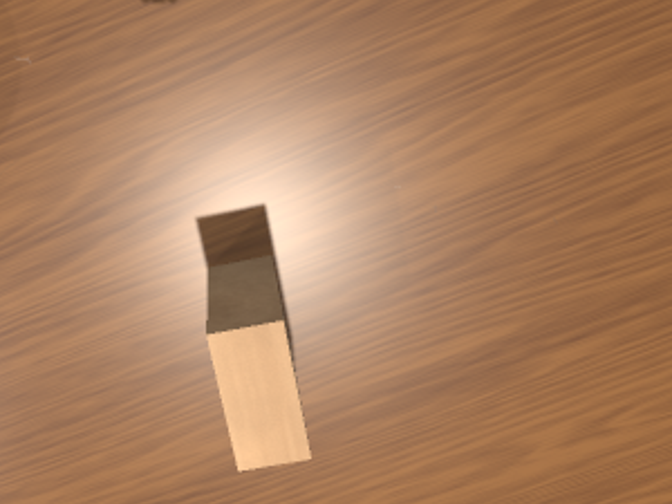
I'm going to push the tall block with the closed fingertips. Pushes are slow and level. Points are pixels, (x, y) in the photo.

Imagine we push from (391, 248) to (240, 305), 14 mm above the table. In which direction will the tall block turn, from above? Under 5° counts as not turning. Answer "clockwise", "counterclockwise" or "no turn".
counterclockwise
